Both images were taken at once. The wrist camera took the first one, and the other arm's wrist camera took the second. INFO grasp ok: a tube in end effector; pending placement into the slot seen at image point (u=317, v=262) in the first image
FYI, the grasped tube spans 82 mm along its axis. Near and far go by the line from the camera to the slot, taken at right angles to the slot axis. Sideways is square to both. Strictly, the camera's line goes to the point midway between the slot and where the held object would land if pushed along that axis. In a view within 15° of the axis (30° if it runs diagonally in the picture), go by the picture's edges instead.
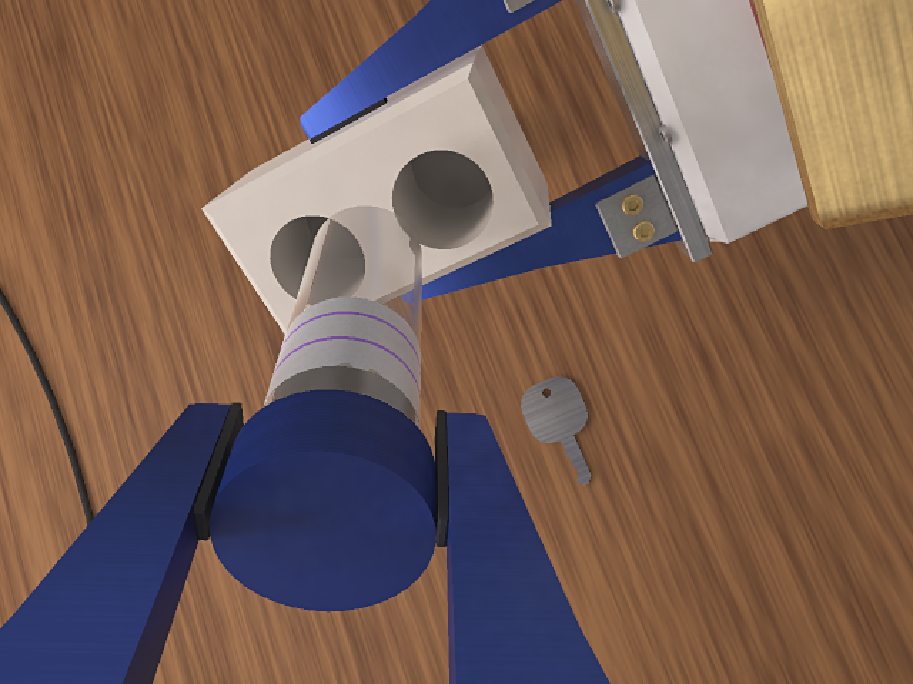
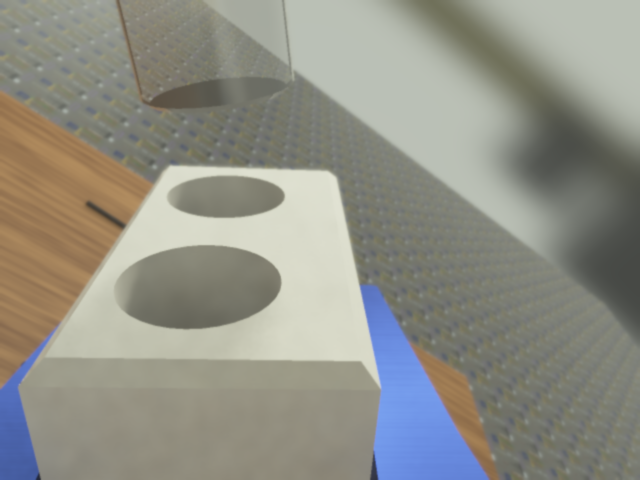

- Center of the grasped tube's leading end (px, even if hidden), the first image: (367, 255)
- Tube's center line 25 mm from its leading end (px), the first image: (358, 312)
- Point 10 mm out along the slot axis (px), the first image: (307, 276)
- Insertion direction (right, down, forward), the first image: [0.08, -0.44, 0.89]
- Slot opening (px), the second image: (226, 194)
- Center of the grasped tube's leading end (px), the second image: (219, 93)
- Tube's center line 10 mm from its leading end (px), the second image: (207, 24)
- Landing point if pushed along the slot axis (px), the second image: (223, 239)
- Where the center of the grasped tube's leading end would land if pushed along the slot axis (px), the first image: (386, 220)
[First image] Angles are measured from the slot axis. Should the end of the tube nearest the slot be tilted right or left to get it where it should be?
right
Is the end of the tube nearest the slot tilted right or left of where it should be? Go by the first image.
left
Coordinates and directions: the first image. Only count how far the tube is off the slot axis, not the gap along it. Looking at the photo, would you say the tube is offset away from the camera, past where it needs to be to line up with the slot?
No
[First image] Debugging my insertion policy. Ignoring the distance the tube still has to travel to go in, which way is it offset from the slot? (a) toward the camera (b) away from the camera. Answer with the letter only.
a
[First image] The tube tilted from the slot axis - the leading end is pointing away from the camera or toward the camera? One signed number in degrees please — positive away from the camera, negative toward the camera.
-1
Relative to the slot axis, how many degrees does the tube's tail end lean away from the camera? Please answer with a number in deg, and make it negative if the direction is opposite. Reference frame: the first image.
1
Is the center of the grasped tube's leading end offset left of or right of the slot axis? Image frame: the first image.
Right
